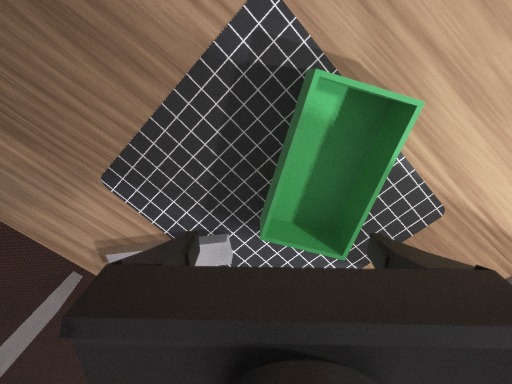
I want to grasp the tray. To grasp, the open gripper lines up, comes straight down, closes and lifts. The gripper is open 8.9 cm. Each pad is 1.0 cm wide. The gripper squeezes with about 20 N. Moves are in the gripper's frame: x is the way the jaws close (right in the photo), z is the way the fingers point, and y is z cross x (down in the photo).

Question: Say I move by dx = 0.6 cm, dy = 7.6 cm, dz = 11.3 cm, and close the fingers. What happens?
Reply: A finger hits the tray on the way in.

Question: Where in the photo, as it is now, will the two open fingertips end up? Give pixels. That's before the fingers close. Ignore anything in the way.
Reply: (236, 239) and (323, 240)

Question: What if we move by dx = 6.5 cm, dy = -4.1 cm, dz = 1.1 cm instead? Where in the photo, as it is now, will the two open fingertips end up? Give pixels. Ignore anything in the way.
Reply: (325, 162) and (506, 163)

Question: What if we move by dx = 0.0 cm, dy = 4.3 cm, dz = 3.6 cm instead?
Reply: (216, 261) and (340, 263)

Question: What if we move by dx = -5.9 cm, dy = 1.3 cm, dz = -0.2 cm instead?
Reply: (95, 261) and (255, 263)
